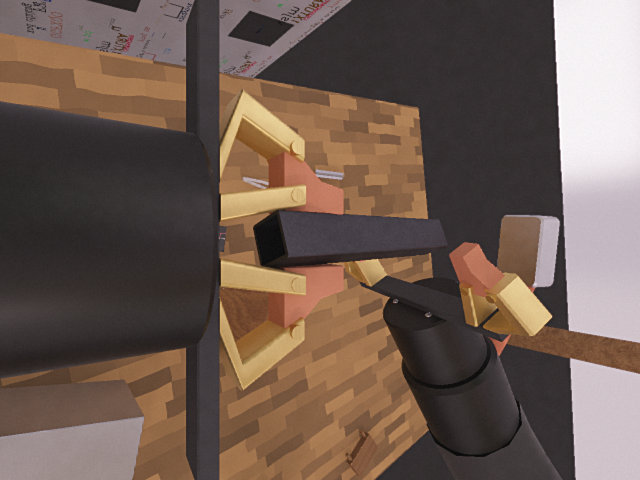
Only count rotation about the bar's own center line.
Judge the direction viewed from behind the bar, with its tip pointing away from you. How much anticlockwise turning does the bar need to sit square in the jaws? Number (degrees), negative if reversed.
-19

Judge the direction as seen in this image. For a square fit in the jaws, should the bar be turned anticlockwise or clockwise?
clockwise
